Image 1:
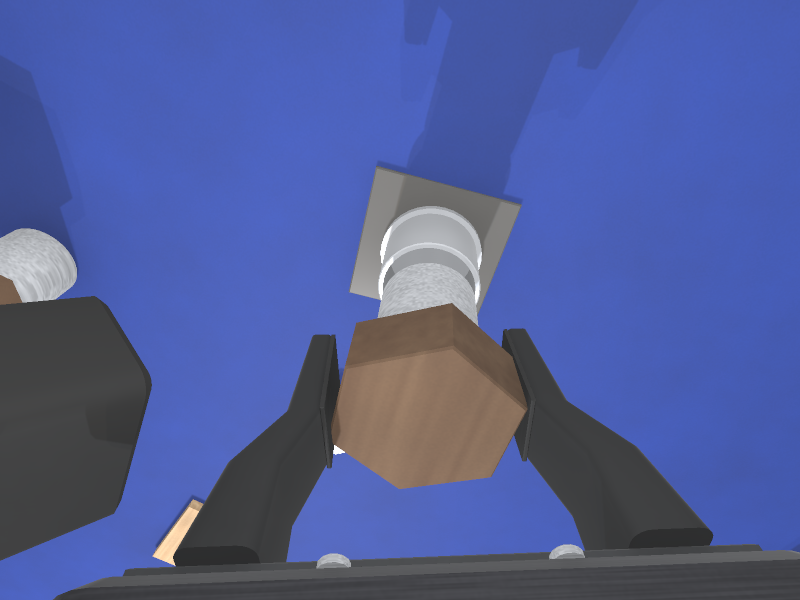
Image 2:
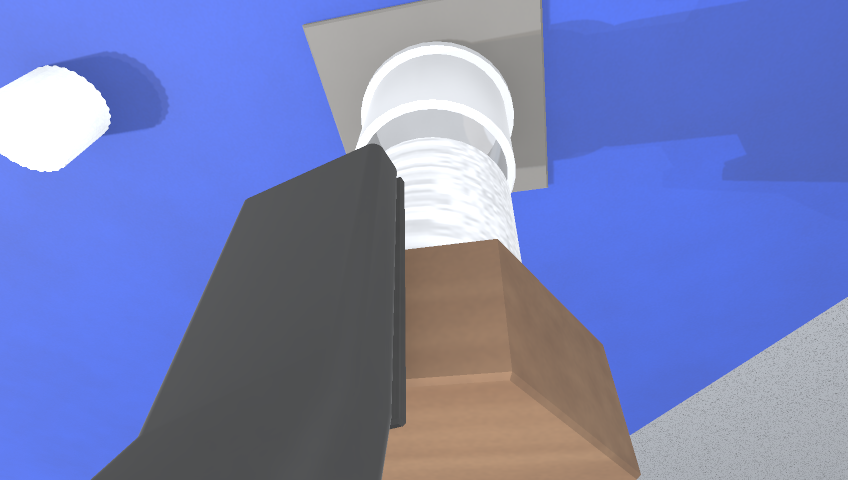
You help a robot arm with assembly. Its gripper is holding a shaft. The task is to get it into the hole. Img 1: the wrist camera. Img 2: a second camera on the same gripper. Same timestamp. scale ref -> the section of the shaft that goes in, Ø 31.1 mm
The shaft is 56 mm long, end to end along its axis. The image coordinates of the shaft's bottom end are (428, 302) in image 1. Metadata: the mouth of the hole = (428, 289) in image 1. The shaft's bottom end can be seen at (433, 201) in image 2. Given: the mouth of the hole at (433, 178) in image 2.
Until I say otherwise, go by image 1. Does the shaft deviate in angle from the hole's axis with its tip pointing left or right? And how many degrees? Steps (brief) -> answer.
Tip at (428, 302)
50 mm back along its center line: (423, 409)
If it were straight, that would be at (421, 409)
The difference has a component of 2.1 px right
At about 4.07 px/mm, that's 2.1 / 4.07 = 0.5 mm
Its tail end leans asin(0.5 / 50) = 1° that way, so its tip points left
=> 1 degree left
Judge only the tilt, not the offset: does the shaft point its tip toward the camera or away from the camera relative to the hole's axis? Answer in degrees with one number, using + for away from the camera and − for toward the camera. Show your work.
Tip at (428, 302)
50 mm back along its center line: (423, 409)
If it were straight, that would be at (421, 409)
The difference has a component of 0.2 px toward the camera
At about 2.98 px/mm, that's 0.2 / 2.98 = 0.1 mm
Its tail end leans asin(0.1 / 50) = 0° that way
=> 0
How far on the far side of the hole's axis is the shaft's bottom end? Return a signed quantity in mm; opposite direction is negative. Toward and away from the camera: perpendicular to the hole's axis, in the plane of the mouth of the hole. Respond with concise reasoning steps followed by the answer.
Image 1: tip at (428, 302), hole at (428, 289)
Image 2: tip at (433, 201), hole at (433, 178)
Let g be the gap along the axis, d the offset away from image 1's camera, and s the offset to the right in image 1
s ≈ 0.1 mm
In image 1 it looks 4.2 mm out along the axis: 0.51 g + 0.86 d = 4.2
In image 2 it looks 0.4 mm across the axis (right is positive): -0.9 d + 0.44 s = 0.4
Solving: g = 8.9 mm, d = -0.4 mm
=> -0.4
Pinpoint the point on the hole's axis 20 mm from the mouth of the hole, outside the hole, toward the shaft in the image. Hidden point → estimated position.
(426, 322)
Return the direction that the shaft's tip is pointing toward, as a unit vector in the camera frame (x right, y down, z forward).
[0.07, -0.52, 0.85]
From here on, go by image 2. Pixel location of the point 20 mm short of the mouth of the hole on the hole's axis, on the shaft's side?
(429, 236)
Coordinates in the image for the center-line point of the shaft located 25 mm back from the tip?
(429, 291)
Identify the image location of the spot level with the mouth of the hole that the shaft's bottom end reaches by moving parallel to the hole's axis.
(435, 177)
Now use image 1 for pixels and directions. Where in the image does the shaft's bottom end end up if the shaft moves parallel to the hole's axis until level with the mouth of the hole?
(429, 288)
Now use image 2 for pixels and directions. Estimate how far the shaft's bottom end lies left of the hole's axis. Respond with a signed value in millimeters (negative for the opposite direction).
-0.4
